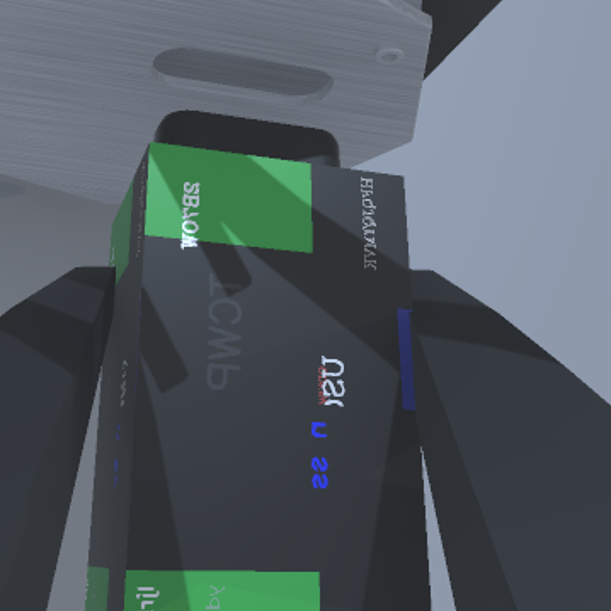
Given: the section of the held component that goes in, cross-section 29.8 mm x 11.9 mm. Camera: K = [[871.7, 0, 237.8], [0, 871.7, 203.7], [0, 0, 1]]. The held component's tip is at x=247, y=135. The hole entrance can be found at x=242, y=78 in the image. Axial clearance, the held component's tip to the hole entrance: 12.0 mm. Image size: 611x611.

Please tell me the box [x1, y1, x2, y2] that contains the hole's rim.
[150, 48, 333, 105]
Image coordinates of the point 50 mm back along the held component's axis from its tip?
x=244, y=458
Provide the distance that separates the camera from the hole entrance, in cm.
14.8 cm
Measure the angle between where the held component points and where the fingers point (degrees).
42°
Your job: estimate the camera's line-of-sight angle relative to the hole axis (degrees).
60°
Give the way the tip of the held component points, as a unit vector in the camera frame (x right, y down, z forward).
[0.01, -0.93, 0.37]
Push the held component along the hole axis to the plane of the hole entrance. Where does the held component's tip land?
x=248, y=70
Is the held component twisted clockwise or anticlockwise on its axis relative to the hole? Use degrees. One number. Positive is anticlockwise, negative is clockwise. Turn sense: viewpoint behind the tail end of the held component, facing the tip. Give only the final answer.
0
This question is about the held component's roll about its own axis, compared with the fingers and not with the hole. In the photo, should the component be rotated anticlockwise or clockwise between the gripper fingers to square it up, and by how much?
It should be rotated 17° anticlockwise between the fingers.
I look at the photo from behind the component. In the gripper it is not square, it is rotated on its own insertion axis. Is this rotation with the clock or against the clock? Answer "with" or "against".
with
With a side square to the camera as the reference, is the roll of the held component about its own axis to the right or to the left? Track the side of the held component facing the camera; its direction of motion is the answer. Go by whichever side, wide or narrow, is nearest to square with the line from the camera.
Right
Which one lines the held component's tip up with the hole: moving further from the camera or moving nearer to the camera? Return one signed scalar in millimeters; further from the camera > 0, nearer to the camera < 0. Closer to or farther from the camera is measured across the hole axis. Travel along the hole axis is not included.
2.7
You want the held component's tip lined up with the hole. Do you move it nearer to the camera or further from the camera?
Further
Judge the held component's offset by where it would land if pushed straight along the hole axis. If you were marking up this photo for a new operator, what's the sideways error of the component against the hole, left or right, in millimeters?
Right, 0.9 mm
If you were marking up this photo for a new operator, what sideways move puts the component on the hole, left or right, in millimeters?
Left, 0.9 mm
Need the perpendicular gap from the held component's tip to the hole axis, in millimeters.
2.9 mm
